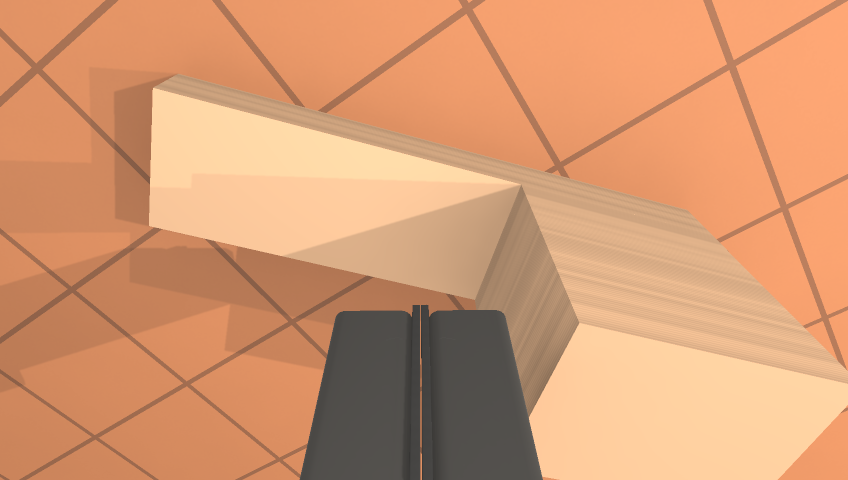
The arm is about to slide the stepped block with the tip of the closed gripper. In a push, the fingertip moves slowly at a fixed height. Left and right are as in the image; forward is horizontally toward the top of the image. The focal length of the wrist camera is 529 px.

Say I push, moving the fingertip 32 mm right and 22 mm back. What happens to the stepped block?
It slides, and turns counterclockwise by about 15° (seen from above).
